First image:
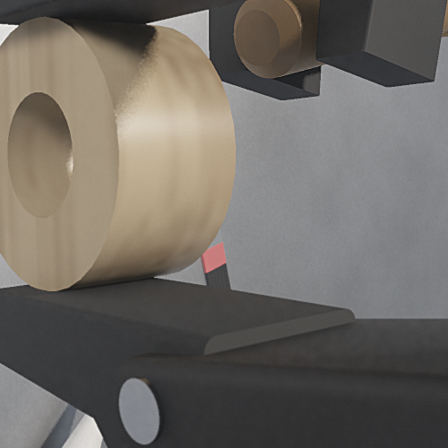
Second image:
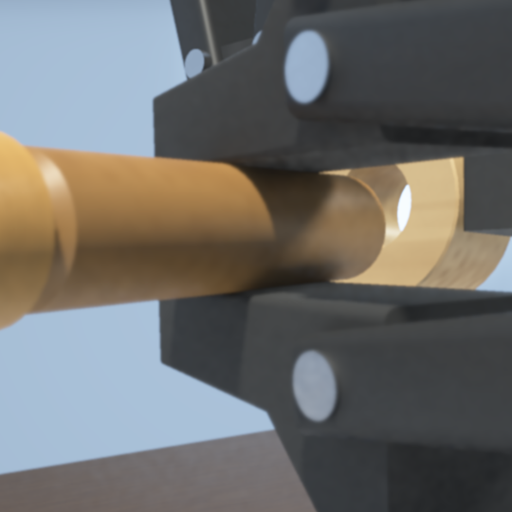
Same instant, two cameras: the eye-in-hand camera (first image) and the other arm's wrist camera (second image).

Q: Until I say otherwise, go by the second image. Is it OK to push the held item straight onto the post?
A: No. Swing the held item's rear end 4° up in the image and 12° away from the camera, pivoting on its leading end. Move the held item 3 mm down in the image and 9 mm toward the camera. Then guide it straight on.
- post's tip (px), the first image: [257, 38]
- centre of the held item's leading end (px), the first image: [150, 151]
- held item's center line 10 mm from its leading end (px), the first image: [70, 154]
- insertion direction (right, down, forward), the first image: [0.74, -0.25, 0.63]
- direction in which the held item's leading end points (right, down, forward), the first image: [0.81, -0.05, 0.59]
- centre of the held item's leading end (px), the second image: [372, 203]
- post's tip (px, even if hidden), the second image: [347, 227]
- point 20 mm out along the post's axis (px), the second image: [425, 226]
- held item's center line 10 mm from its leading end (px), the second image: [417, 209]
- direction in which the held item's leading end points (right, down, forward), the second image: [-0.69, -0.04, -0.72]
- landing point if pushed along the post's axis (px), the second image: [272, 199]
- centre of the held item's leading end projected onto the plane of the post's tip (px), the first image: [290, 108]
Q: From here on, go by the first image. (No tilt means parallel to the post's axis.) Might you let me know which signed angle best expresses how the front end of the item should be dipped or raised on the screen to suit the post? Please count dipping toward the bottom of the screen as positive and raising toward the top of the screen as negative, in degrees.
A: -12°
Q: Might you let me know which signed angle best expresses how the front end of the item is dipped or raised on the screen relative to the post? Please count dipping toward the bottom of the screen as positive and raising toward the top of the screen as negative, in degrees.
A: +12°
